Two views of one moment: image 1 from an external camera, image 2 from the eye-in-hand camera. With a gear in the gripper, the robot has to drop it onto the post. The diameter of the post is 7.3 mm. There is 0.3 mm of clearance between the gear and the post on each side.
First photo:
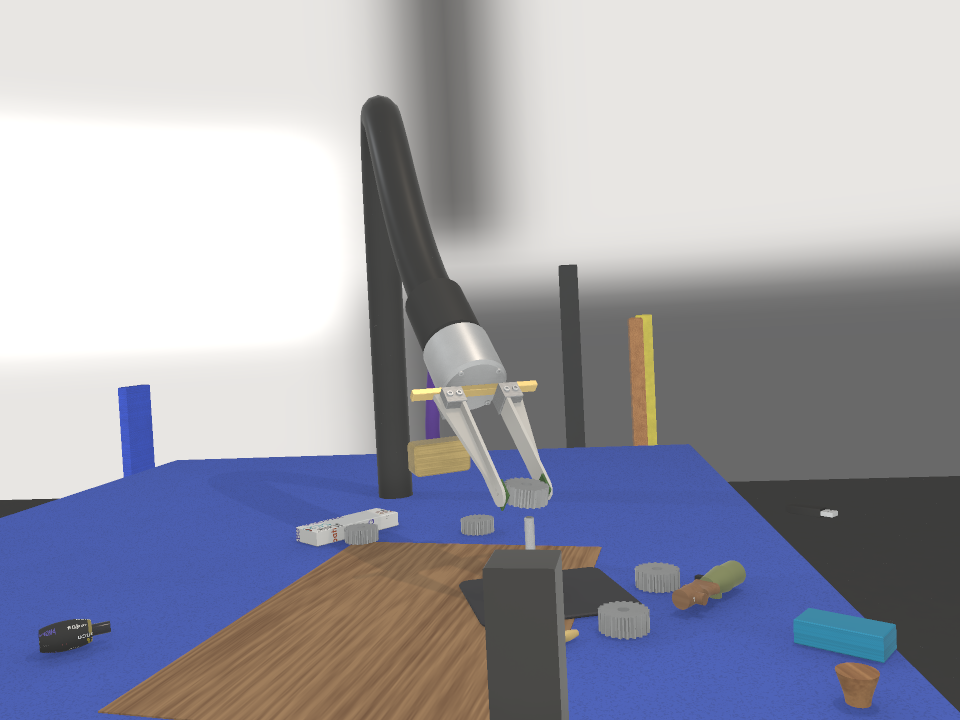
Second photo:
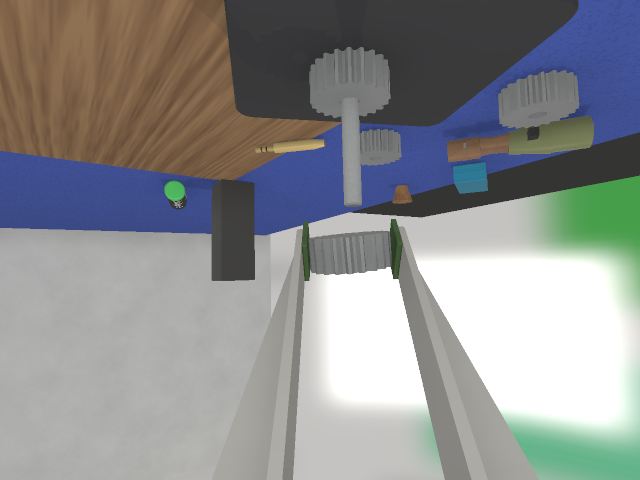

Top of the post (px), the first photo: [528, 517]
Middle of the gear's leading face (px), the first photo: [525, 501]
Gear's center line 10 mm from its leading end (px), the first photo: [526, 488]
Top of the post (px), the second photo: [353, 205]
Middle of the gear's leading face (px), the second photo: [348, 234]
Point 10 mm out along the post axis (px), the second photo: [353, 230]
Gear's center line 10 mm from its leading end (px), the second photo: [350, 259]
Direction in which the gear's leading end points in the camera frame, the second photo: [-0.10, -0.99, -0.06]
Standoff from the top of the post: 11.9 mm
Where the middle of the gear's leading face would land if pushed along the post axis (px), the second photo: [347, 206]
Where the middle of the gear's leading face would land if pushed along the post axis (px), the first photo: [526, 517]

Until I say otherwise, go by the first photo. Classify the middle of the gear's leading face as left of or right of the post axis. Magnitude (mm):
2.2 mm left

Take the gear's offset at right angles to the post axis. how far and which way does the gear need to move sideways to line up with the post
2.2 mm right

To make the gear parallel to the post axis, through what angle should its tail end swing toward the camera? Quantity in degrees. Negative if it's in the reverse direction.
-5.7

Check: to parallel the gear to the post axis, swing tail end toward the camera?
No

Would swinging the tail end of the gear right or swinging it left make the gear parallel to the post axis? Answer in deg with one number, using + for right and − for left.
-7.3

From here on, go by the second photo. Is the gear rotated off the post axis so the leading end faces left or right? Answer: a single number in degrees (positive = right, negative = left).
-3.5

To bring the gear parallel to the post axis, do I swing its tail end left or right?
Left

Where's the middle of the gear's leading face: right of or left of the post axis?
Left

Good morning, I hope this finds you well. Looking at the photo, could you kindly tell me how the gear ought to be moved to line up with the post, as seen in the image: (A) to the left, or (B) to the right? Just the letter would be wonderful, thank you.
B
